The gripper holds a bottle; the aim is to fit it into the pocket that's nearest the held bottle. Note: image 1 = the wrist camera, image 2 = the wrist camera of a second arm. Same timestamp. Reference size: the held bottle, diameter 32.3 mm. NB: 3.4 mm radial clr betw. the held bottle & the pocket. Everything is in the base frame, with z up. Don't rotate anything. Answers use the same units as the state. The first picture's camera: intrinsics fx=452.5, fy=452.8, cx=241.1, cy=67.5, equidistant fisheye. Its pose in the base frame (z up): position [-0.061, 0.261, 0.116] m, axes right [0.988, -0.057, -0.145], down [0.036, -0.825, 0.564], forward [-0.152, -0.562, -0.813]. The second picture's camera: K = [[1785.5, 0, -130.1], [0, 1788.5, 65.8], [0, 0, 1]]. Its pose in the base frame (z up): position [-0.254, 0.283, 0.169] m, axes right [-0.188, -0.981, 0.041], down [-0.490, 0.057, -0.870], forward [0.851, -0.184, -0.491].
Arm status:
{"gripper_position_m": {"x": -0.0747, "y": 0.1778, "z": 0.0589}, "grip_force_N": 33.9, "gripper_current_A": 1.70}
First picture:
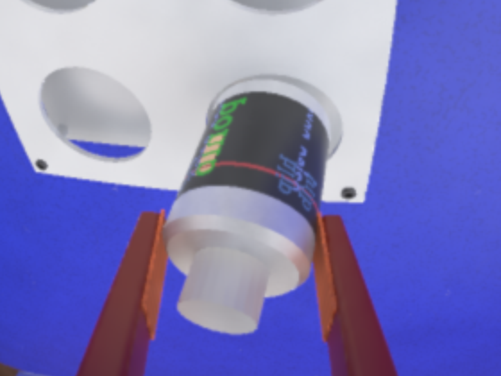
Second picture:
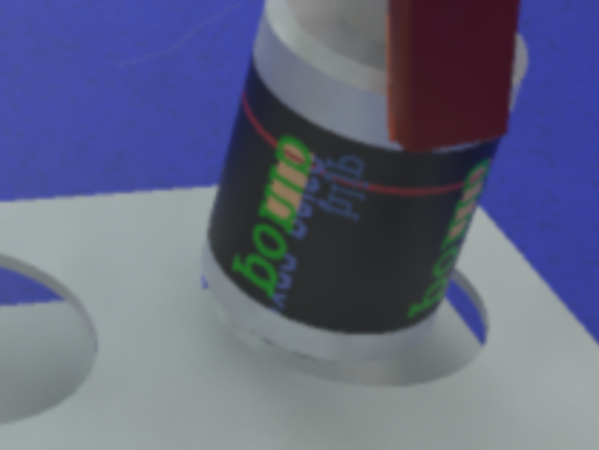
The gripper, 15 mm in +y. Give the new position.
{"x": -0.0747, "y": 0.1928, "z": 0.0589}
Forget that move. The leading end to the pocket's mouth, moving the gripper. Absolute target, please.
{"x": -0.0745, "y": 0.1731, "z": 0.0574}
